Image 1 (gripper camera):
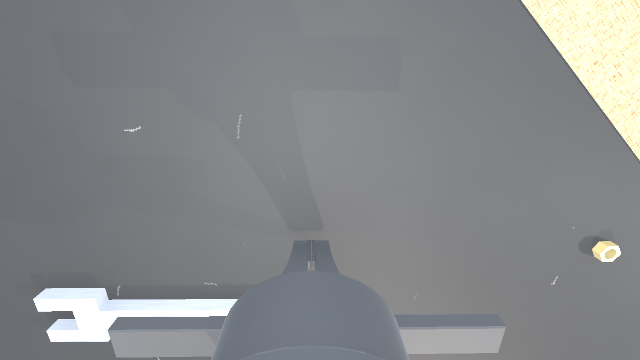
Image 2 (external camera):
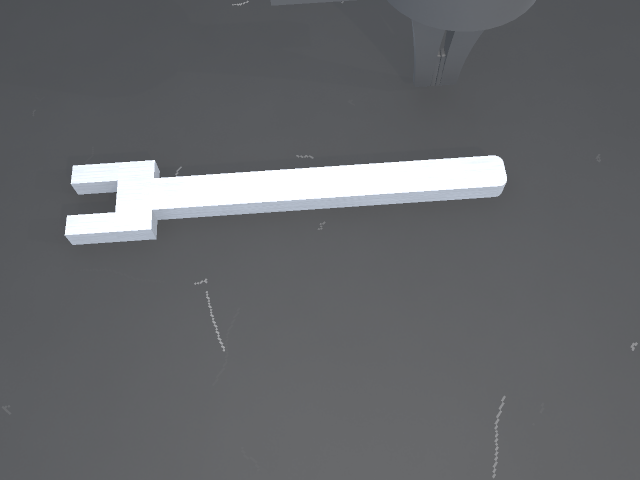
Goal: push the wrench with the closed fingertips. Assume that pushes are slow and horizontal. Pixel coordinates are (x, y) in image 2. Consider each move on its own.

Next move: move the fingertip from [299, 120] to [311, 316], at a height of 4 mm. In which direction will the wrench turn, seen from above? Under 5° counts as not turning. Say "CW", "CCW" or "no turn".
CW

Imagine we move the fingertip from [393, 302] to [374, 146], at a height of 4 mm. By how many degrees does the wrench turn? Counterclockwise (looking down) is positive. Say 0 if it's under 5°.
18

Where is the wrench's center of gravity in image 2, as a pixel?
[268, 191]

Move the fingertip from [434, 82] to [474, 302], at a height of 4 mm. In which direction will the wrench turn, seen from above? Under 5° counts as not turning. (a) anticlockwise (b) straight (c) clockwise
c
